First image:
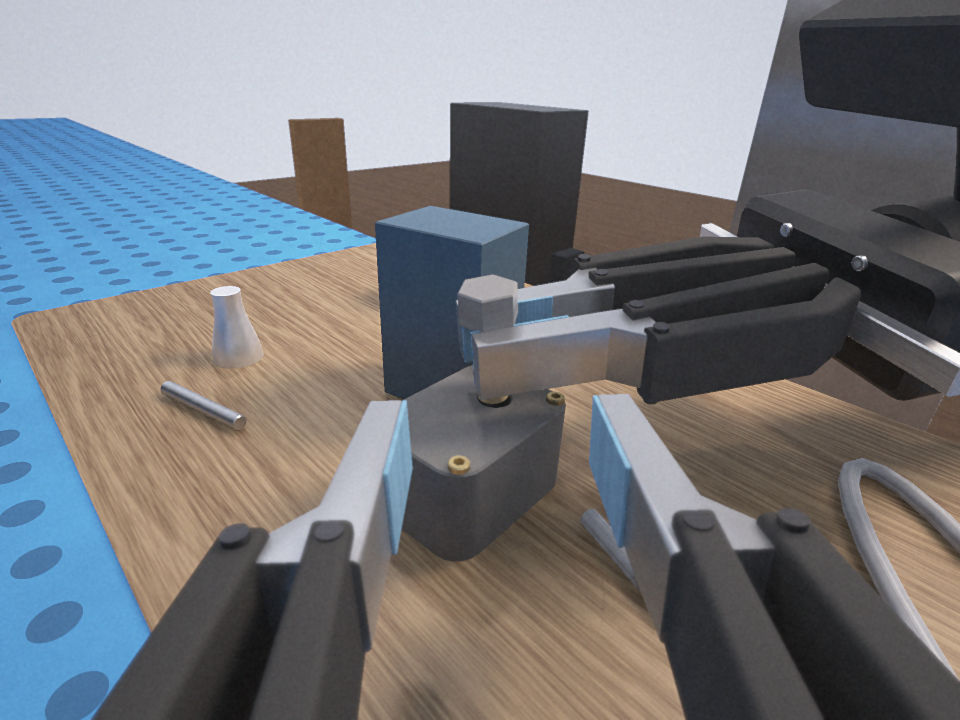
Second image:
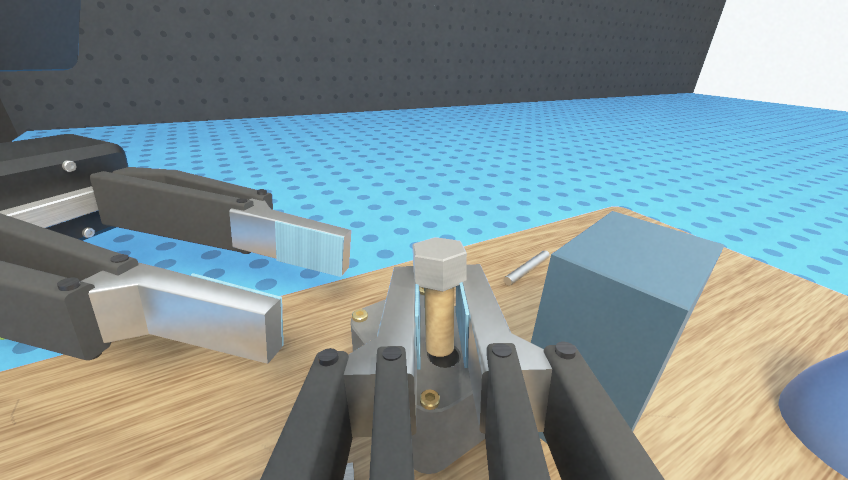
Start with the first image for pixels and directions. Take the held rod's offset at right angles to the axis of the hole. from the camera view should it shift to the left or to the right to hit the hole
to the right

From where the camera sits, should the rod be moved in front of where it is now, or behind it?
behind

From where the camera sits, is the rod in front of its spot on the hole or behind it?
in front

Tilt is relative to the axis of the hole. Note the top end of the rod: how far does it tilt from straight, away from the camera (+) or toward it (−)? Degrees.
-5°

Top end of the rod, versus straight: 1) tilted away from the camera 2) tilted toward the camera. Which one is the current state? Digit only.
2

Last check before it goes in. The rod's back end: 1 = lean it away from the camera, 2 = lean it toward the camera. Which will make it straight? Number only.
1

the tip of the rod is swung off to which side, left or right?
right
